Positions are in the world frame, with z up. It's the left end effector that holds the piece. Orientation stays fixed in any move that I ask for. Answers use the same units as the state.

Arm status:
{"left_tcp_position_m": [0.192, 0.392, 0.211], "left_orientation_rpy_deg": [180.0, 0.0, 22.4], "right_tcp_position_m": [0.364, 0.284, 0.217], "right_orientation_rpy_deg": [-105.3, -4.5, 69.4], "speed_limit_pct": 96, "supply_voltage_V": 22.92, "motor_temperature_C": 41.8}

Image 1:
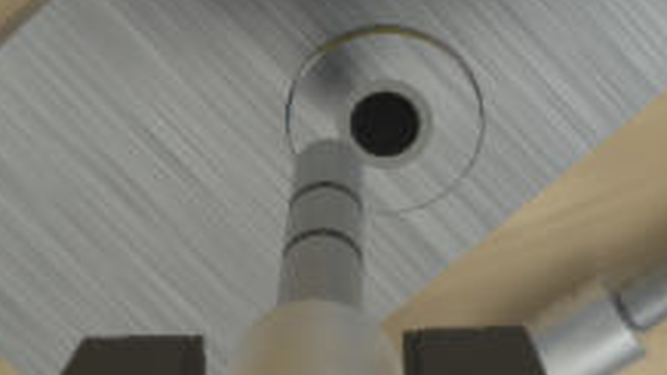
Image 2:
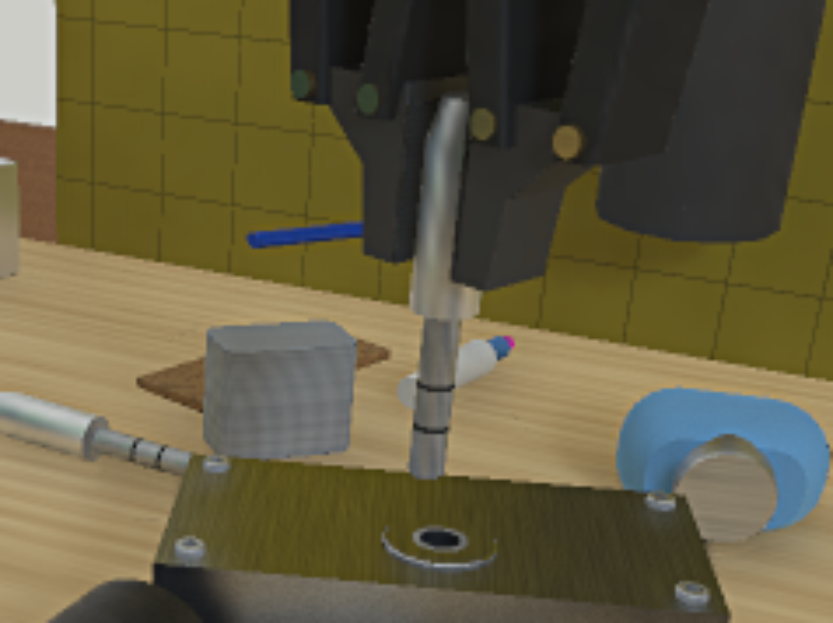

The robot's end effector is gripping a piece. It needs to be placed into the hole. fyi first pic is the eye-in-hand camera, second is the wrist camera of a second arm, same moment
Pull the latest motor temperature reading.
41.8 C
